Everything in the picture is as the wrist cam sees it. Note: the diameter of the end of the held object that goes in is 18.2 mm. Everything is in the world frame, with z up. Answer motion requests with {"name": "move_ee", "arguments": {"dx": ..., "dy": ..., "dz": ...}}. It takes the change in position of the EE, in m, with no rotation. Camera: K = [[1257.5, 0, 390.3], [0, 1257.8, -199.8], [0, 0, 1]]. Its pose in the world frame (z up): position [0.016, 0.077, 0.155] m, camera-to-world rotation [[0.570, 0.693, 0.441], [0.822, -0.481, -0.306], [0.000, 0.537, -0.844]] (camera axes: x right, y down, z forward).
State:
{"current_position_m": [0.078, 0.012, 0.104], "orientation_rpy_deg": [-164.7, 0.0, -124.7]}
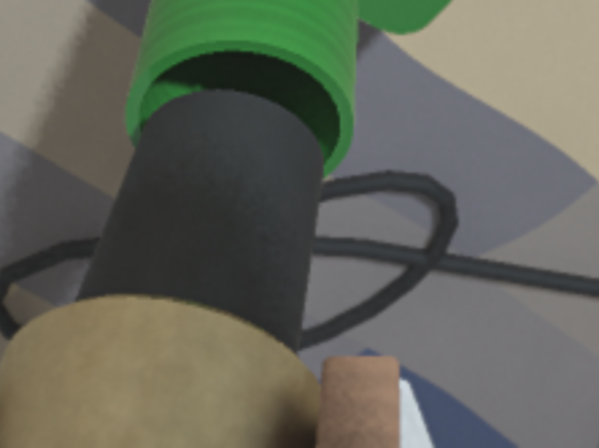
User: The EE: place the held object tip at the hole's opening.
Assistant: {"name": "move_ee", "arguments": {"dx": 0.000, "dy": 0.000, "dz": -0.004}}
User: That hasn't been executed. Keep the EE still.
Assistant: {"name": "move_ee", "arguments": {"dx": 0.000, "dy": 0.000, "dz": 0.000}}
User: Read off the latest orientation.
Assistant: [-164.7, 0.0, -124.7]
